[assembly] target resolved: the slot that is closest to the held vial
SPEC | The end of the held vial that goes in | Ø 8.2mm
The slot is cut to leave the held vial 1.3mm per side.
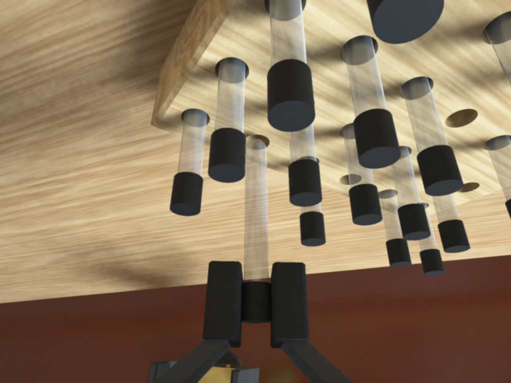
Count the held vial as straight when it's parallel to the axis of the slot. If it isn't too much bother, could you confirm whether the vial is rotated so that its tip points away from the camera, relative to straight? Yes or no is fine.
No
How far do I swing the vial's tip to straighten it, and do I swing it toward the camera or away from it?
2.0°, away from the camera
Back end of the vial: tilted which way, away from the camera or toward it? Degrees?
Away from the camera, 2.0°
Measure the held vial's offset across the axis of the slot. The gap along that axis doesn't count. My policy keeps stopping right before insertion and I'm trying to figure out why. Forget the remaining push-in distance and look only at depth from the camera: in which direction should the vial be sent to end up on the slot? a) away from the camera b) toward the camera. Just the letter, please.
a
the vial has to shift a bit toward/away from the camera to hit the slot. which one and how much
away, 4.1 mm
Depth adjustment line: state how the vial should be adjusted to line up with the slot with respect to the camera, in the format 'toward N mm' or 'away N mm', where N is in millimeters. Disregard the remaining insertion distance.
away 4.1 mm
